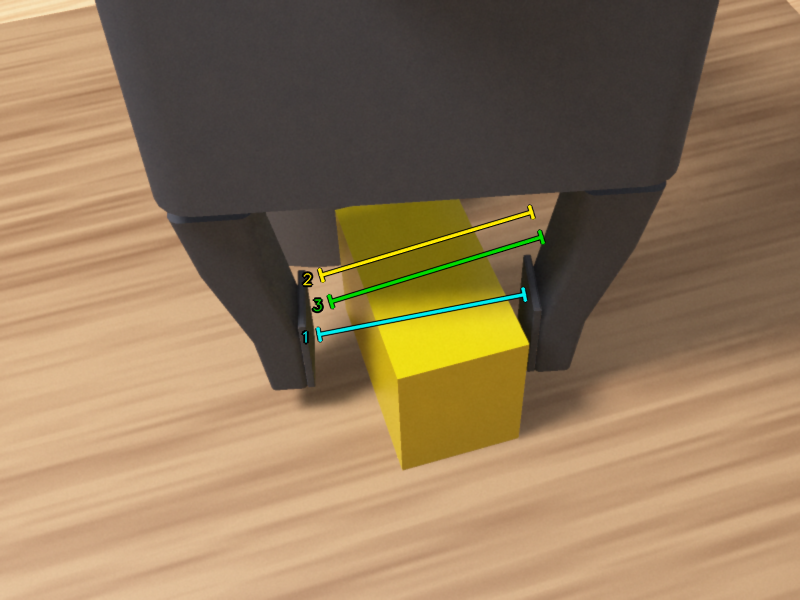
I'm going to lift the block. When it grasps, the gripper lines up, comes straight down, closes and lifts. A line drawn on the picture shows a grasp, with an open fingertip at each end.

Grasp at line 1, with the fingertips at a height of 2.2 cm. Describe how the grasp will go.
It's held firmly, and lifts cleanly.
